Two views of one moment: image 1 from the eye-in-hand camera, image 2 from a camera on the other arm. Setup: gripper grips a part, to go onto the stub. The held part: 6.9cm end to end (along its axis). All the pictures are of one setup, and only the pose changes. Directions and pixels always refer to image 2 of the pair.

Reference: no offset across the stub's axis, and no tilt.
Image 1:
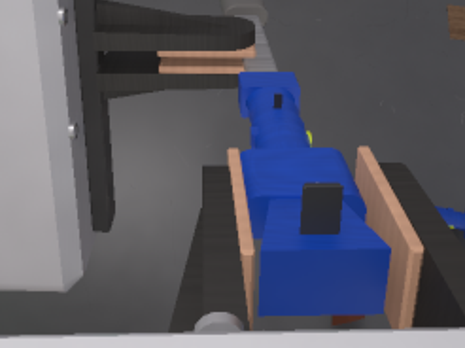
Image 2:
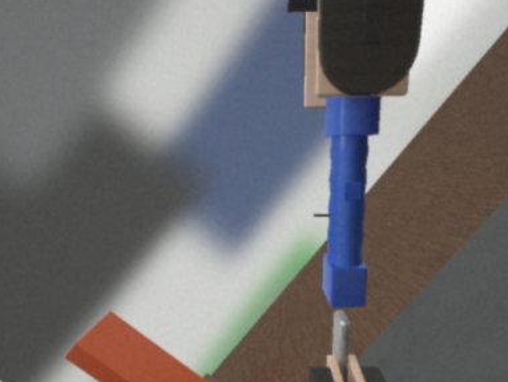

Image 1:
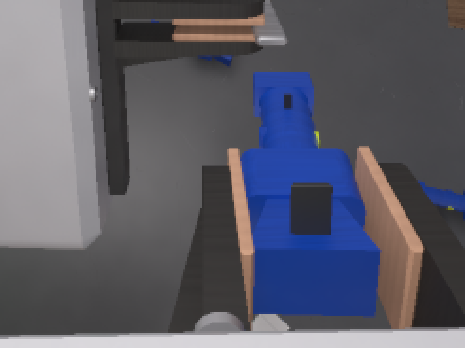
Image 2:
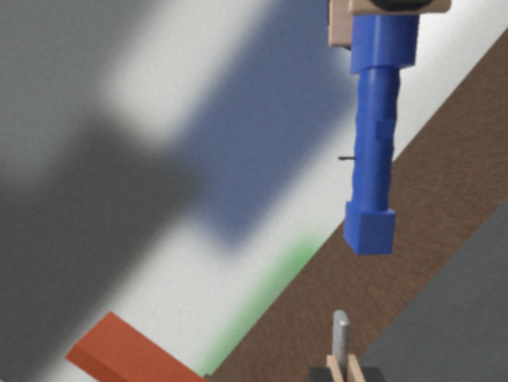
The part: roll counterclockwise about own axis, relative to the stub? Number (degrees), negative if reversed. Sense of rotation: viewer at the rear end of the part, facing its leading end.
2
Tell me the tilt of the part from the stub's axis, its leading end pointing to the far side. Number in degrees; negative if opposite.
5
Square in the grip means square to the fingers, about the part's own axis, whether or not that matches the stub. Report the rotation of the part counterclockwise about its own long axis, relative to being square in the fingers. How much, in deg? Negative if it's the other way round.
2
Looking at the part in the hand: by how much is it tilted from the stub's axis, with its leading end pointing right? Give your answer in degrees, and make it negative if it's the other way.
-1
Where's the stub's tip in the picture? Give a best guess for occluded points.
(341, 315)
